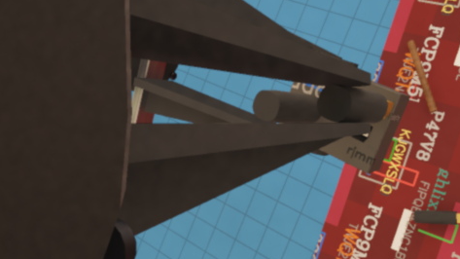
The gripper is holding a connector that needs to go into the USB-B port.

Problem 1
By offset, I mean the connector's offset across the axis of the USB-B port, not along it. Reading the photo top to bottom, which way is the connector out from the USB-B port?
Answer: Toward the top
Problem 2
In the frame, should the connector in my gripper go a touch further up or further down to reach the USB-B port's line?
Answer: down
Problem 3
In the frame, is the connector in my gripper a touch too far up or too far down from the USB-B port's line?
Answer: up
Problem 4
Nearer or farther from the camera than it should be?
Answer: nearer
